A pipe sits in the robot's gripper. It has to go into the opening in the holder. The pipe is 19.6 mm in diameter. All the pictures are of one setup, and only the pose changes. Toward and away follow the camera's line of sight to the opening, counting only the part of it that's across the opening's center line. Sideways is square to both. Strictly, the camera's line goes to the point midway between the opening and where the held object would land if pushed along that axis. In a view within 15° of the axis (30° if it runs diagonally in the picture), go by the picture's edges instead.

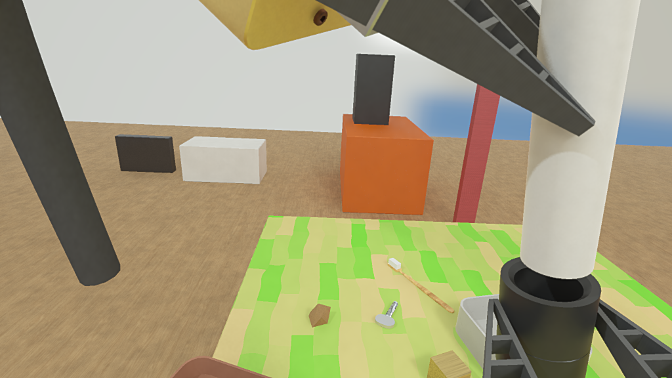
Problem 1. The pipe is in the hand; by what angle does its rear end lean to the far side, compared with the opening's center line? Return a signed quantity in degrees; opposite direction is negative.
-1
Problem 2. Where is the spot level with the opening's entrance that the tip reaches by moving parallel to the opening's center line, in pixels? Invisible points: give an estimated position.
(552, 284)
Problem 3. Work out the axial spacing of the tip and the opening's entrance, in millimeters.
9.0

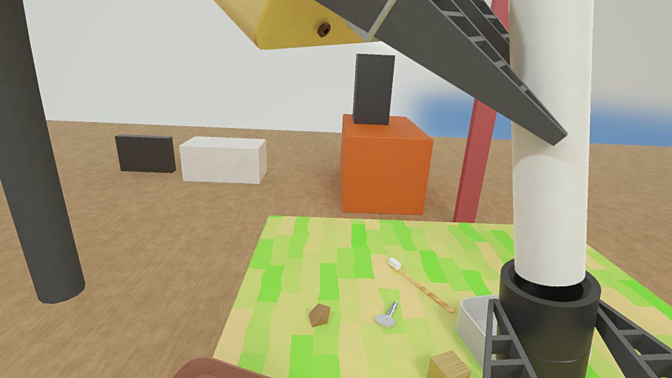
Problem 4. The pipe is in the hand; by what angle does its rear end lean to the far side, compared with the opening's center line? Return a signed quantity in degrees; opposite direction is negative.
4
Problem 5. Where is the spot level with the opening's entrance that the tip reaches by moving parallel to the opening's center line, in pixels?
(547, 278)
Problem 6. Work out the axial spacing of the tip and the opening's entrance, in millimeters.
3.2

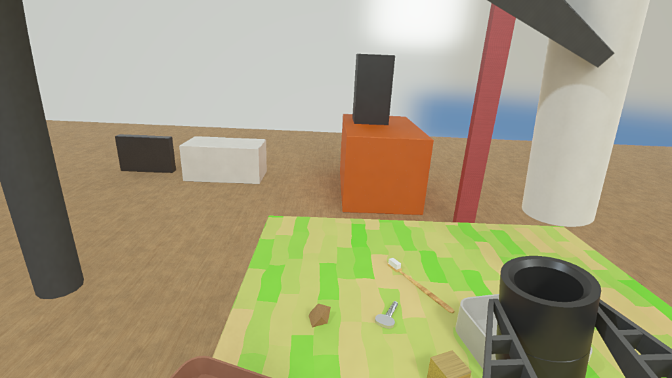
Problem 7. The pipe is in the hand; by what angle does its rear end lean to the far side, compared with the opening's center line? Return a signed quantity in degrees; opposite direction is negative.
-1
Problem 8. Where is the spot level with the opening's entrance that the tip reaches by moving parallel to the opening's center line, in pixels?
(549, 273)
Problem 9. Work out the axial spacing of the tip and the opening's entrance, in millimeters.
22.8

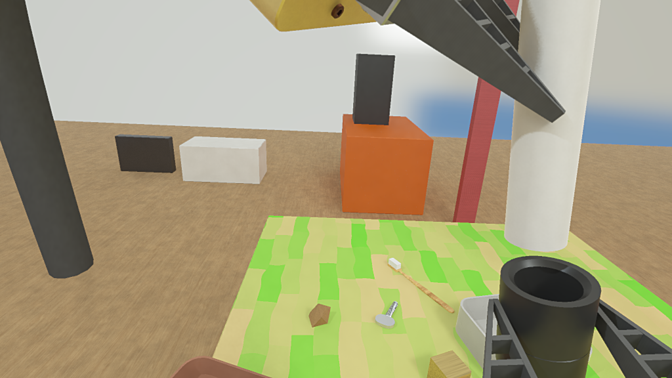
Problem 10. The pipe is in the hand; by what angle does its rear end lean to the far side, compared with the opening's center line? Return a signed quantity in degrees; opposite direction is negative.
3
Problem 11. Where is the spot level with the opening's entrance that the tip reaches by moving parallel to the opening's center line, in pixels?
(532, 257)
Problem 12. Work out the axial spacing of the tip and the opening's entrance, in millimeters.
7.7

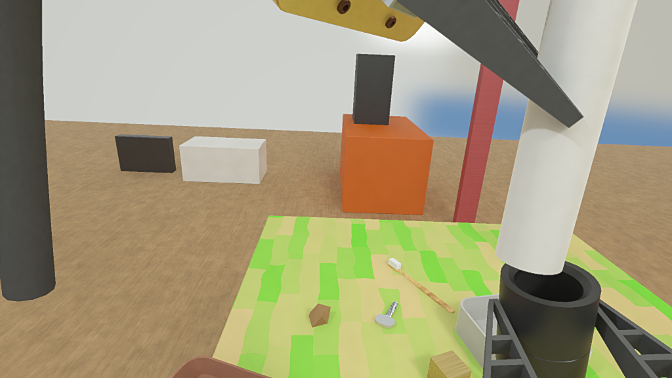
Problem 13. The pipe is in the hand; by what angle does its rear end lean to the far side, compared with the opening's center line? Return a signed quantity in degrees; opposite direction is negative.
9
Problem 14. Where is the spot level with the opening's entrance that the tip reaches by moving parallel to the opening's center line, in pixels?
(525, 278)
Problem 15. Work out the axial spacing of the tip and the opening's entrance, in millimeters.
7.2

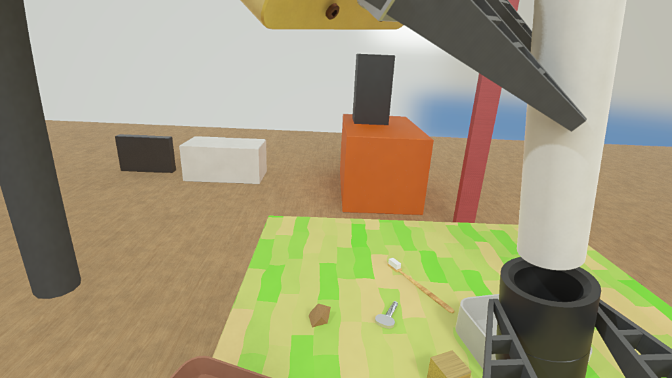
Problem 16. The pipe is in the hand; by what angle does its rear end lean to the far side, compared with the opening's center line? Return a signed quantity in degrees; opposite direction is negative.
-2
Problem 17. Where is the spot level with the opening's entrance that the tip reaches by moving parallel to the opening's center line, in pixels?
(547, 270)
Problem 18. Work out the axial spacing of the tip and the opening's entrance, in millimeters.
7.1

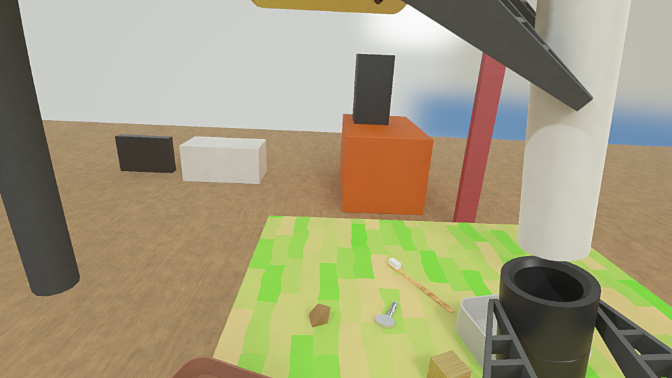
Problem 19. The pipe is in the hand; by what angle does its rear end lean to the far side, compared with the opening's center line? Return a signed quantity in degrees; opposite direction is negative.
0
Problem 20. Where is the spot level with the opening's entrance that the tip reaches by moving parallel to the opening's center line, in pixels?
(547, 278)
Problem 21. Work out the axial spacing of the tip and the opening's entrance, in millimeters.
12.8
